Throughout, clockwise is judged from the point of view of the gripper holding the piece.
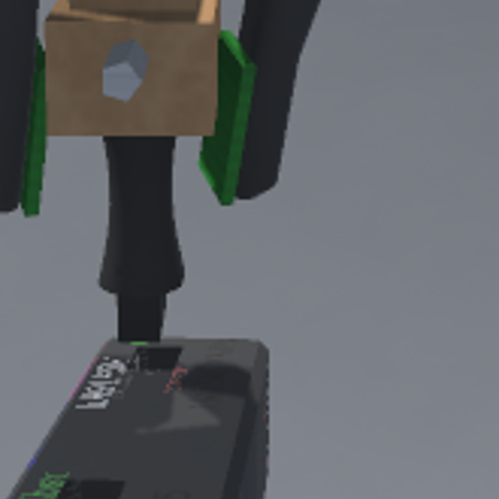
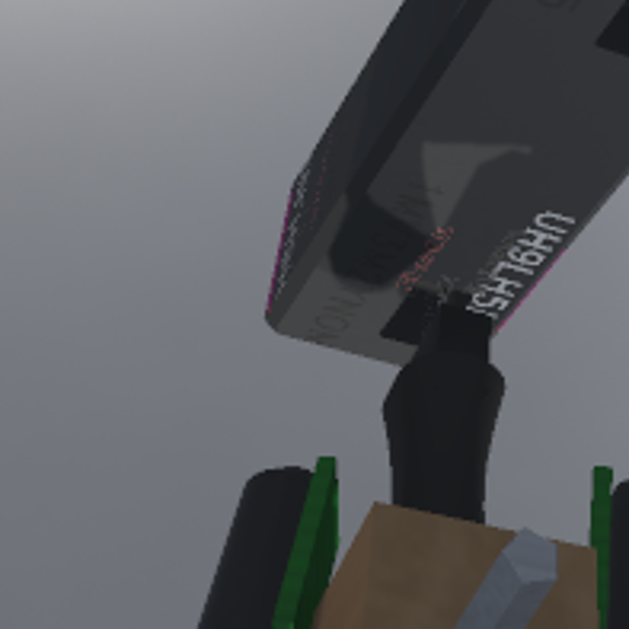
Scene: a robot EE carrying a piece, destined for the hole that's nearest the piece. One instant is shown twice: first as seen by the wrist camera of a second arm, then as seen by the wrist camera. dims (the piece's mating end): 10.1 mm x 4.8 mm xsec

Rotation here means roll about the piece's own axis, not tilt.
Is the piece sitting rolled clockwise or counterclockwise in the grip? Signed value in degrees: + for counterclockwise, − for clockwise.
-21
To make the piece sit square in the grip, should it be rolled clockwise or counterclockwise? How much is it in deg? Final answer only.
Counterclockwise, 21°
